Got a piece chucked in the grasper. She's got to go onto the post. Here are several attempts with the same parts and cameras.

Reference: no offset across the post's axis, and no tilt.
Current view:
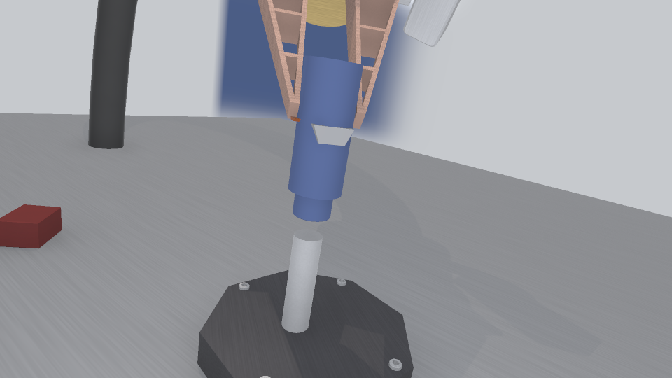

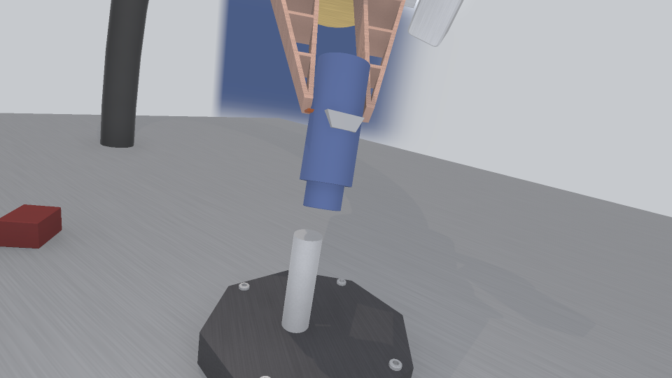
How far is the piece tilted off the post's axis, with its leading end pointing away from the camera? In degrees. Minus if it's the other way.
-17
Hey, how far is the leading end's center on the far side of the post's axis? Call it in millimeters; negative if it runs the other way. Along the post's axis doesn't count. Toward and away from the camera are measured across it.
0.8
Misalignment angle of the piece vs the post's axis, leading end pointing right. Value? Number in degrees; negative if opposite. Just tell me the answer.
0
